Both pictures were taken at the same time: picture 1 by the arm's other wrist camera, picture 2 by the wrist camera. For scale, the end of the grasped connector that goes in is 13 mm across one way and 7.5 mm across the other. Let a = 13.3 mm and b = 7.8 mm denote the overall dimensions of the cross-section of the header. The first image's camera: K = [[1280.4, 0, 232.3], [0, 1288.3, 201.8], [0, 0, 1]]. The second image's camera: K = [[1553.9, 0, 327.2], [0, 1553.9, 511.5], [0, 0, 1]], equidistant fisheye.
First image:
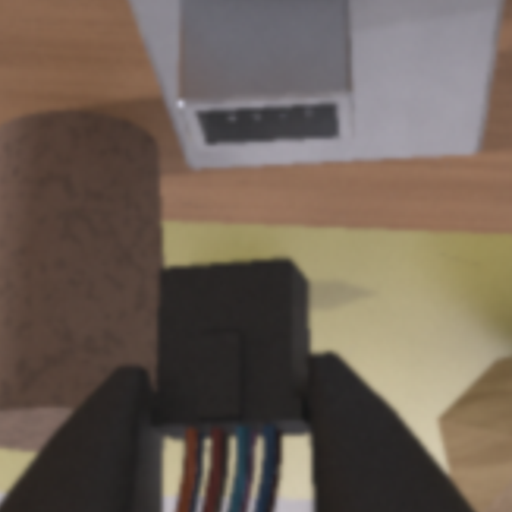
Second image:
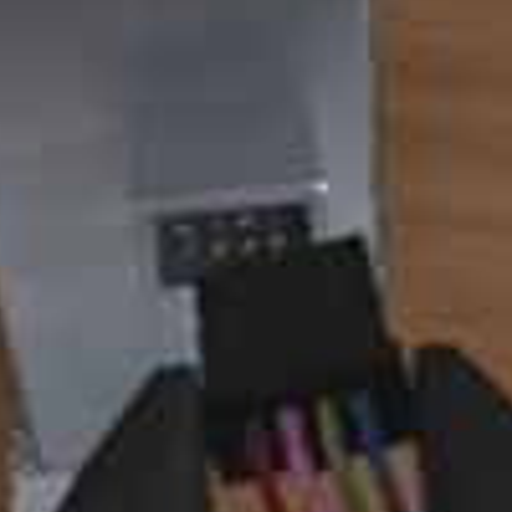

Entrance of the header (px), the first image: [269, 124]
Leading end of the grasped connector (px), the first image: [235, 272]
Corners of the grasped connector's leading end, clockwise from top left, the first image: [158, 266], [291, 255], [309, 278], [183, 287]
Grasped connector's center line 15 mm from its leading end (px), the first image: [234, 428]
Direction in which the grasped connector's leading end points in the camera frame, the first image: [0.01, -0.94, 0.34]
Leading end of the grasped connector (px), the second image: [288, 288]
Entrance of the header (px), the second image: [233, 245]
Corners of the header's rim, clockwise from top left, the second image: [148, 217], [309, 200], [314, 273], [159, 290]
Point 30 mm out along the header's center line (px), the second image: [257, 510]
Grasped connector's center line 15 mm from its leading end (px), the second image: [310, 421]
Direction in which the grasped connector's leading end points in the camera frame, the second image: [-0.11, -0.71, 0.69]
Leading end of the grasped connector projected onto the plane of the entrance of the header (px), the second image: [276, 188]
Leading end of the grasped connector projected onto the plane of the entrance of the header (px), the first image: [234, 150]
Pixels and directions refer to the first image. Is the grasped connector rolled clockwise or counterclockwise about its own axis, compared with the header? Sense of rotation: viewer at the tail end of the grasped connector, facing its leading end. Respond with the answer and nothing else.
Counterclockwise
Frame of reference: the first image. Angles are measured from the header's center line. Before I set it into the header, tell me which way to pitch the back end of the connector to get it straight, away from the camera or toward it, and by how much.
Toward the camera by 2°
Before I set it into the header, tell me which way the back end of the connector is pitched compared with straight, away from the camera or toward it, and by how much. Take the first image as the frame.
Away from the camera by 2°
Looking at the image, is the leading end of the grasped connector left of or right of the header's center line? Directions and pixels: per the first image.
Left
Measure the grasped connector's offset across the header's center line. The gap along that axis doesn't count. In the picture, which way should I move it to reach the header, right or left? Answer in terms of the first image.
right
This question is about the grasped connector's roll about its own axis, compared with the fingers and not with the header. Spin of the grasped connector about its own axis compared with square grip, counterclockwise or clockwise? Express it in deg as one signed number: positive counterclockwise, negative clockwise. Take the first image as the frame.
9
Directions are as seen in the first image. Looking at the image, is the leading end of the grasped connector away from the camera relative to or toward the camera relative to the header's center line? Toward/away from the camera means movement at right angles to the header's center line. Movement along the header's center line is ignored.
Away
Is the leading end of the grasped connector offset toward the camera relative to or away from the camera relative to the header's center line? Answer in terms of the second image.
Toward
